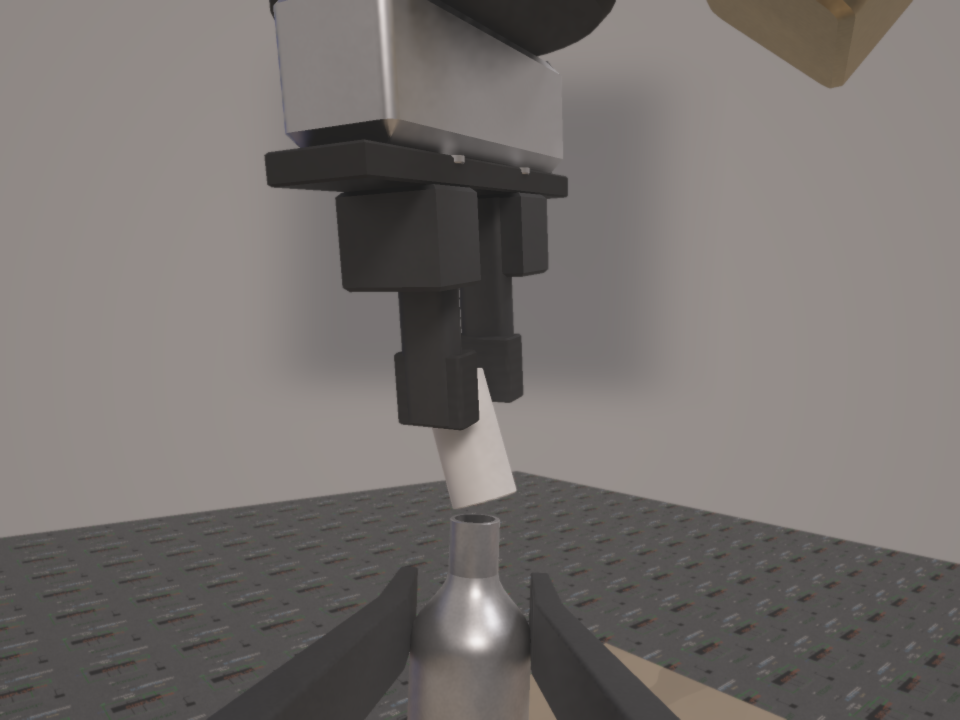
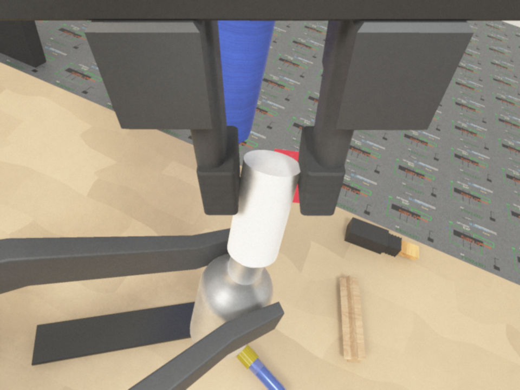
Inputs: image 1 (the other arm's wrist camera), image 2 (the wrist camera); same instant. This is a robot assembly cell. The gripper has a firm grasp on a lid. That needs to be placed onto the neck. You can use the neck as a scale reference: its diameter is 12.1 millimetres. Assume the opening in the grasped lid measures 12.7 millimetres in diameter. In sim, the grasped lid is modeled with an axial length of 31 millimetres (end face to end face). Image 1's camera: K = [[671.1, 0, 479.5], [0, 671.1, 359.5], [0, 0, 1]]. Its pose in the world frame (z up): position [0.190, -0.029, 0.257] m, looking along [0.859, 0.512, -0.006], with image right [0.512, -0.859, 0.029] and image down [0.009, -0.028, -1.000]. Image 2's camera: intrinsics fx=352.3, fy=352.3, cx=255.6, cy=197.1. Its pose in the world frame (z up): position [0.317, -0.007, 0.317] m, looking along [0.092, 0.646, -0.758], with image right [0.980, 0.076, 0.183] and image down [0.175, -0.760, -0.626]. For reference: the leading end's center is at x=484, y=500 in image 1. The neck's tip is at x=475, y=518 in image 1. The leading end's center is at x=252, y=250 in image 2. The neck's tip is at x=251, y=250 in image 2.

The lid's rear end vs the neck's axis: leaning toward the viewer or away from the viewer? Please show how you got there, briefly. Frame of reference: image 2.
Leading end at x=252, y=250
30 mm back along its center line: x=272, y=165
If it were straight, that would be at x=277, y=188
The difference has a component of 24.0 px away from the viewer
At about 2.68 px/mm, that's 24.0 / 2.68 = 9.0 mm
Its rear end leans asin(9.0 / 30) = 17° that way, so its leading end points toward the viewer
So: away
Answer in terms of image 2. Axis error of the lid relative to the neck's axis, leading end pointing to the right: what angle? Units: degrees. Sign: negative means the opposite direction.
7
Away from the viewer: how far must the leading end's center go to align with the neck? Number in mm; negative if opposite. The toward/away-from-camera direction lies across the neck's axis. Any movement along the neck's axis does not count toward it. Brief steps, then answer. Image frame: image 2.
Image 2: leading end at x=252, y=250, neck at x=251, y=250
Image 1: leading end at x=484, y=500, neck at x=475, y=518
Let g be the gap along the axis, d the offset away from image 2's camera, and s the offset to the right in image 2
s ≈ 0.2 mm
In image 2 it looks 0.2 mm out along the axis: 0.55 g + 0.83 d = 0.2
In image 1 it looks 4.3 mm out along the axis: 0.98 g + 0.14 d + 0.14 s = 4.3
Solving: g = 4.8 mm, d = -2.9 mm
So: 2.9
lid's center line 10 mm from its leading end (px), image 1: x=474, y=459
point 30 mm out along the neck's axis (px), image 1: x=479, y=394
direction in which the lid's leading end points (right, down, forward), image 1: [0.26, 0.95, -0.15]
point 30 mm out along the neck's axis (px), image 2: x=275, y=192
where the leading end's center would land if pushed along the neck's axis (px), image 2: x=249, y=258
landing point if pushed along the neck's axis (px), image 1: x=484, y=520
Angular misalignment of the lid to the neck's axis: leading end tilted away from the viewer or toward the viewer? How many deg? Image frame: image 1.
7° toward
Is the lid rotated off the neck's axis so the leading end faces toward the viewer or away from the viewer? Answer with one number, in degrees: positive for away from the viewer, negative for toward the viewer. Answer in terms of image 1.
-7
